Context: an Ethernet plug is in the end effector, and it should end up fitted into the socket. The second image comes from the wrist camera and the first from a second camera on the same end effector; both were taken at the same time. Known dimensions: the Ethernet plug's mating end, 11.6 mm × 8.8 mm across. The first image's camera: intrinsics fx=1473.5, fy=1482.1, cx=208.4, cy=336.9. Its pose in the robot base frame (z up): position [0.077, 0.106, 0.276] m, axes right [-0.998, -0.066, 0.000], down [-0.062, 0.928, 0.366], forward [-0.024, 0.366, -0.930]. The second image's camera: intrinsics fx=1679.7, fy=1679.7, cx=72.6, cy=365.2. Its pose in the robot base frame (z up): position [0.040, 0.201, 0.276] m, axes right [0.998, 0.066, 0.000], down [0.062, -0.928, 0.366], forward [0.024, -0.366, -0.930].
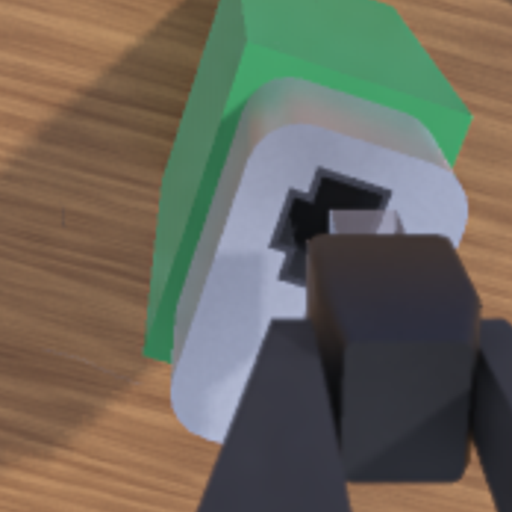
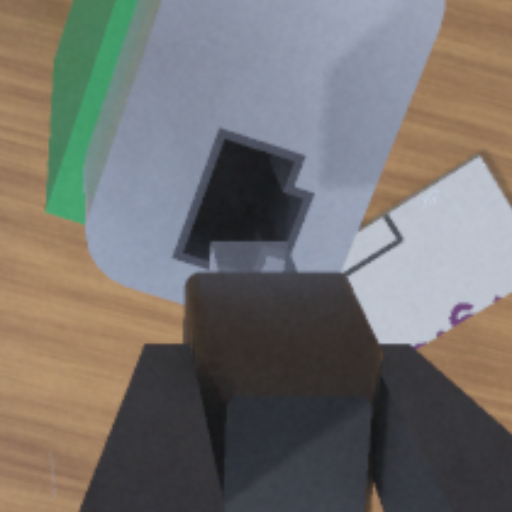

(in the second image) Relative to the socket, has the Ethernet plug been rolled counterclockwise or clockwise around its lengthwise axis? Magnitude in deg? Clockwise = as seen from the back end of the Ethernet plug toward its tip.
18 deg counterclockwise
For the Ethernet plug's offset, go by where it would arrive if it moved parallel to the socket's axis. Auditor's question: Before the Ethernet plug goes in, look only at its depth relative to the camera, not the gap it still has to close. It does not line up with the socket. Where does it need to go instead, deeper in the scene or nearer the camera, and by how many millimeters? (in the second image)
Nearer the camera, 3 mm
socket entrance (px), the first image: [334, 235]
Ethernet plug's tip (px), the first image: [360, 264]
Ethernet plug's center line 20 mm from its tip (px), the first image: [382, 337]
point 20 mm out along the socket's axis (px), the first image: [349, 295]
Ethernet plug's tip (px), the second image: [245, 302]
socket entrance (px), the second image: [238, 207]
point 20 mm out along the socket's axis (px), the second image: [258, 270]
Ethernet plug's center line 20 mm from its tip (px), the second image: [269, 387]
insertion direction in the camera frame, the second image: [0.00, -0.37, 0.93]
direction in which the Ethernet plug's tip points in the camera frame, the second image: [0.00, -0.37, 0.93]
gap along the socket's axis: 20 mm
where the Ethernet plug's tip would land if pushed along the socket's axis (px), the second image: [226, 237]
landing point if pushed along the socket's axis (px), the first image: [344, 208]
